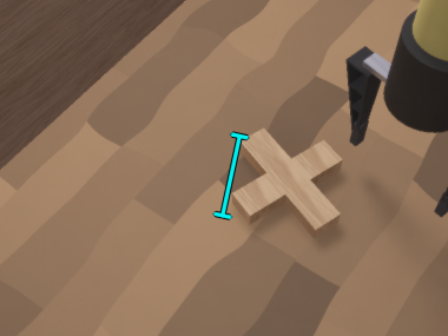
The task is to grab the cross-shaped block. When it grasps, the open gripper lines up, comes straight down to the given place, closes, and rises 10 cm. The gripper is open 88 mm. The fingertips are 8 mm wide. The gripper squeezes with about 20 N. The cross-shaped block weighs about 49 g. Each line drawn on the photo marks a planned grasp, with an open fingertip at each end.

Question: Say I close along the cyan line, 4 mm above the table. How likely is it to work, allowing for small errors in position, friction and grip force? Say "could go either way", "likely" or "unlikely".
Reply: unlikely
